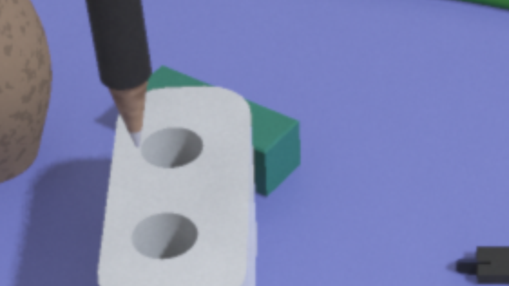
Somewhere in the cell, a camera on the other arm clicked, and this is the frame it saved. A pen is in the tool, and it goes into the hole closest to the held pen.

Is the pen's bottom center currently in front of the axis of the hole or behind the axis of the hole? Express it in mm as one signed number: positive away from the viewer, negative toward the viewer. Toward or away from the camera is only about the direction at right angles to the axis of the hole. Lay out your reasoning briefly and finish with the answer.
Bottom at x=137, y=145, hole at x=164, y=235
Gap along the axis ≈ 22.0 mm
Pushed straight in, it lands at x=148, y=224
Its miss has a component of 13.4 px away from the viewer
Scale that way ≈ 3.18 px/mm
Offset = 13.4 / 3.18 = 4.2 mm
Answer: +4.2
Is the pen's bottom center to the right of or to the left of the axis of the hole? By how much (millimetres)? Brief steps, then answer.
Bottom at x=137, y=145, hole at x=164, y=235
Gap along the axis ≈ 22.0 mm
Pushed straight in, it lands at x=148, y=224
Its miss has a component of 15.0 px to the left
Scale that way ≈ 4.64 px/mm
Offset = 15.0 / 4.64 = 3.2 mm
Answer: Left, 3.2 mm
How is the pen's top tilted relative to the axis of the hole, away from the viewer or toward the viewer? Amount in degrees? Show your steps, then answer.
Bottom at x=137, y=145
20 mm back along its center line: x=124, y=64
If it were straight, that would be at x=127, y=65
The difference has a component of 1.8 px away from the viewer
At about 3.11 px/mm, that's 1.8 / 3.11 = 0.6 mm
Its top leans asin(0.6 / 20) = 2° that way, so its bottom points toward the viewer
Answer: Away, 2°
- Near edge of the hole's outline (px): x=167, y=258
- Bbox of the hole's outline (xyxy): [131, 212, 197, 259]
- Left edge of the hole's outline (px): x=131, y=239
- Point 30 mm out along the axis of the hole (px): x=151, y=126
